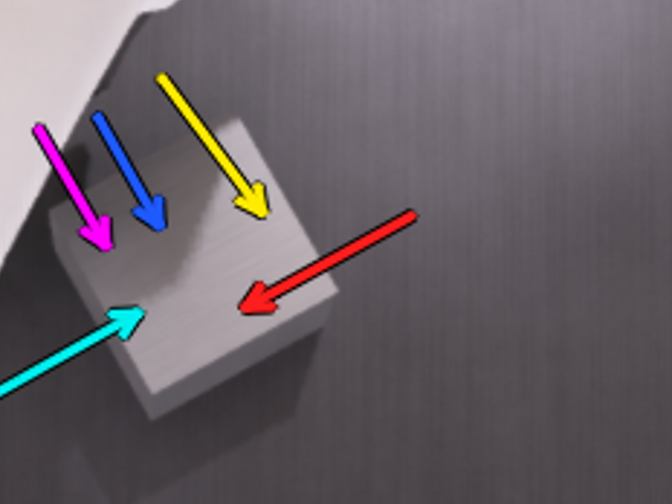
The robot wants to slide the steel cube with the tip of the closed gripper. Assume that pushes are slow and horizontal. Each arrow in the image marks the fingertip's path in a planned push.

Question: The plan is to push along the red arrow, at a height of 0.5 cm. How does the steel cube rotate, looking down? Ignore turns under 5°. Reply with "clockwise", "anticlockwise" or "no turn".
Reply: clockwise
